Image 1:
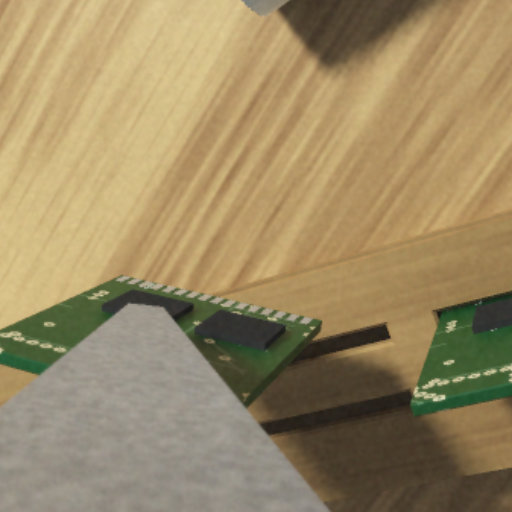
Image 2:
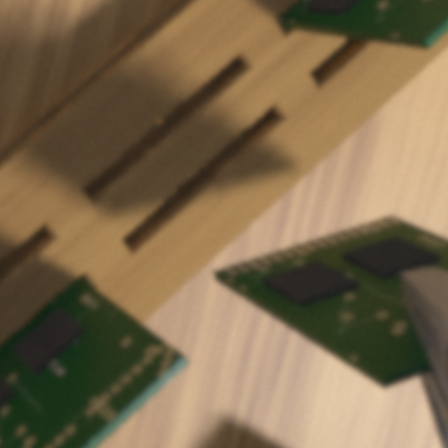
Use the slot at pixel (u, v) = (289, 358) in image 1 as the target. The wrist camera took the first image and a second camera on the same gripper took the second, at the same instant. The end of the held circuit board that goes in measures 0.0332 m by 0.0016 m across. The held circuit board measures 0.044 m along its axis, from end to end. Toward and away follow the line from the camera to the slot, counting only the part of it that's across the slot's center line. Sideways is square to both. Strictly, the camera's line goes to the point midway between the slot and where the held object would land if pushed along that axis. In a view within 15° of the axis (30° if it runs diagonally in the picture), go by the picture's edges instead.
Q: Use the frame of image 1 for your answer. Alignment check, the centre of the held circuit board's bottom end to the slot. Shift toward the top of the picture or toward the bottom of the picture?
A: Down
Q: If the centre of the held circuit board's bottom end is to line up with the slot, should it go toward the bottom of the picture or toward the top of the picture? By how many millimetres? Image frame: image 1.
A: 12.3 mm down
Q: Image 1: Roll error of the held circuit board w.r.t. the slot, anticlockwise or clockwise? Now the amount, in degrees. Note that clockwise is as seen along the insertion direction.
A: 26.8° clockwise
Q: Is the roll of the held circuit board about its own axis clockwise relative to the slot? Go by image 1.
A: Yes
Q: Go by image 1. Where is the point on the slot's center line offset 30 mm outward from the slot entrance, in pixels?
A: (237, 427)
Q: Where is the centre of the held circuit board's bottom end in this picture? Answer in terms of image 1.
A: (217, 301)
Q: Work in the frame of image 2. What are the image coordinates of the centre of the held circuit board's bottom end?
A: (304, 246)
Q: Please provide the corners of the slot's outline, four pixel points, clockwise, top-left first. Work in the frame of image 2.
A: (121, 240), (274, 104), (283, 117), (131, 252)
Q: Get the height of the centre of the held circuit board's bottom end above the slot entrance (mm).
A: 13.3
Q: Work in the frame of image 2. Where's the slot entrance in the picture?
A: (203, 177)
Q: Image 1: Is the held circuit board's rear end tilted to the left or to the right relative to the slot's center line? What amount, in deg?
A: 1.0° left
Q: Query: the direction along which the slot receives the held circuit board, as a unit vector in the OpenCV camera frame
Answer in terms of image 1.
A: [0.37, -0.07, 0.93]
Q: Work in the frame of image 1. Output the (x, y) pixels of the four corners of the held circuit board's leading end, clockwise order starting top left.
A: (122, 274), (322, 320), (321, 330), (121, 284)
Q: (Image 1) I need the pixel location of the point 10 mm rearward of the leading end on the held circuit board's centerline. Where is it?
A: (195, 316)
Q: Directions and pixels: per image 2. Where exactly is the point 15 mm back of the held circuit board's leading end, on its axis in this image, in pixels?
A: (359, 274)
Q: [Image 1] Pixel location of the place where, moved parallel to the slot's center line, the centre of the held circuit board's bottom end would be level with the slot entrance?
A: (242, 280)
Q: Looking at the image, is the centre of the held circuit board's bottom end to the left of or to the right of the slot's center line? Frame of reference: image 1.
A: Left
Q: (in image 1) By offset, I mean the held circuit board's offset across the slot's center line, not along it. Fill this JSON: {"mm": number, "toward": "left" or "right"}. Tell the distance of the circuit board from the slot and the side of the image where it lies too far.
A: {"mm": 8.3, "toward": "left"}
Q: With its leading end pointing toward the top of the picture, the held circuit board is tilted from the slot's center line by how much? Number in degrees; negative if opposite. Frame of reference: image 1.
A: -3.1
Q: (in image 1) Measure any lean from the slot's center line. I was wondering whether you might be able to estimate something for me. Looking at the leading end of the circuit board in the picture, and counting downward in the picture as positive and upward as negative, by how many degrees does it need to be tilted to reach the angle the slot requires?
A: -3.1°
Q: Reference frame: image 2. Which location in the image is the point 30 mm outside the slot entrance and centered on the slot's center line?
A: (296, 217)
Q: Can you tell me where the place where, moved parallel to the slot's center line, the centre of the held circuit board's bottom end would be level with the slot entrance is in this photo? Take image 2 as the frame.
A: (263, 227)
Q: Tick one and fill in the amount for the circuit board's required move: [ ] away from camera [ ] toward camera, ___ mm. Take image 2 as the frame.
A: Toward camera, 14.5 mm
